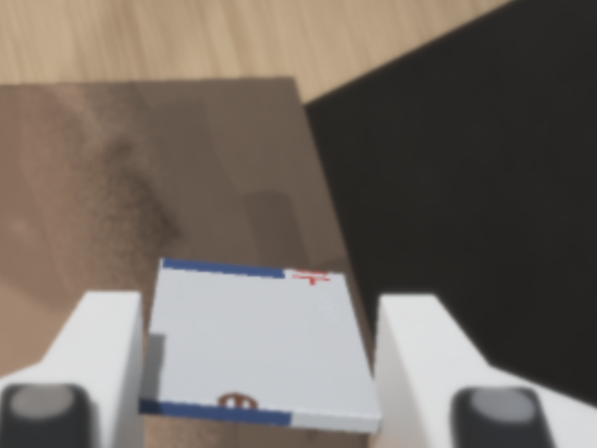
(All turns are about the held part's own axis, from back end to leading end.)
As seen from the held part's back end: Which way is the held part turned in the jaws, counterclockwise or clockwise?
Clockwise

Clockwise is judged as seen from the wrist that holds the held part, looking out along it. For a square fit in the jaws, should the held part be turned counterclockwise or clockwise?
Counterclockwise

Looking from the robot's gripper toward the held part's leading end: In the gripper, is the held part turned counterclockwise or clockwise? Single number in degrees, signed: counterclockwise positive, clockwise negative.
-5

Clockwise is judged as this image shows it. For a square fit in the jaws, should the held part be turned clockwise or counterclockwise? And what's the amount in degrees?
5 deg counterclockwise
